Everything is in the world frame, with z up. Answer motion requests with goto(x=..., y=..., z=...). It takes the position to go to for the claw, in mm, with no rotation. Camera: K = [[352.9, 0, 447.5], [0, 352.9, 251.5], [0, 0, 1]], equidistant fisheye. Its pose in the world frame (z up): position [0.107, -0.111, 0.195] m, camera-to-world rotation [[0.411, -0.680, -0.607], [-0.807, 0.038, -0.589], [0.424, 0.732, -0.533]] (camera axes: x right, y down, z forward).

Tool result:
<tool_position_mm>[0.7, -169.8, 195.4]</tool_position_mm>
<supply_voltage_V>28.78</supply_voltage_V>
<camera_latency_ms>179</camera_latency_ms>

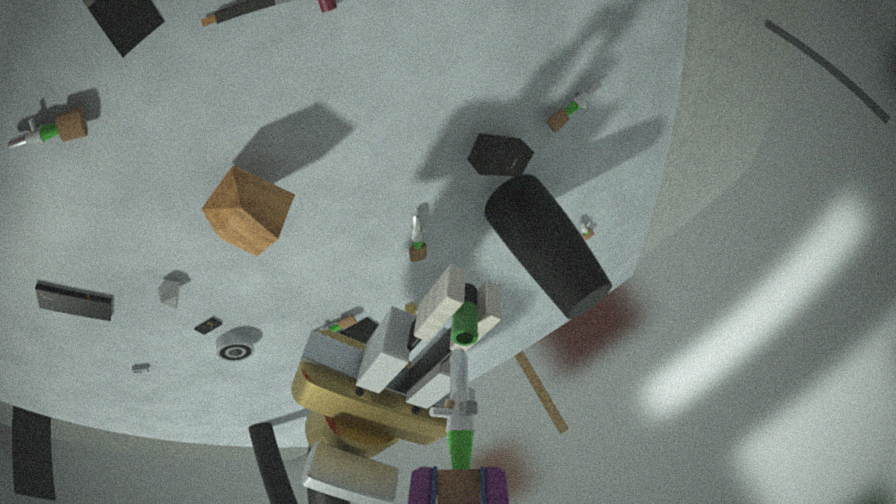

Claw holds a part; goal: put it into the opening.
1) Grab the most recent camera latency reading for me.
179 ms

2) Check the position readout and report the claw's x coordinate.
0.7

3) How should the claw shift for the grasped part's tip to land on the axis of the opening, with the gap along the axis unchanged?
goto(x=1.8, y=-171.5, z=196.4)
